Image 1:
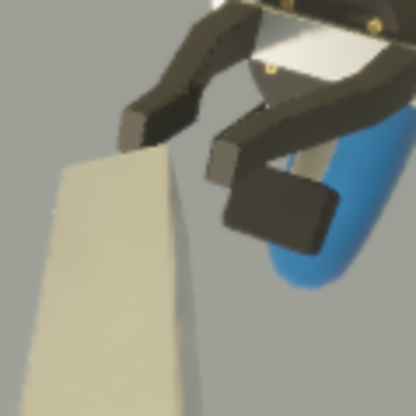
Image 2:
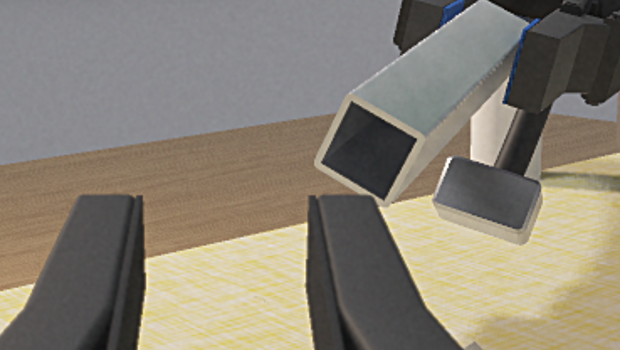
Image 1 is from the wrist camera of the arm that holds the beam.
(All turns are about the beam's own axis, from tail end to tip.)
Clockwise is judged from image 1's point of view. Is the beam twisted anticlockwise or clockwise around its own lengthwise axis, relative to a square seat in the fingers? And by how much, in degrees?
Anticlockwise, 14°
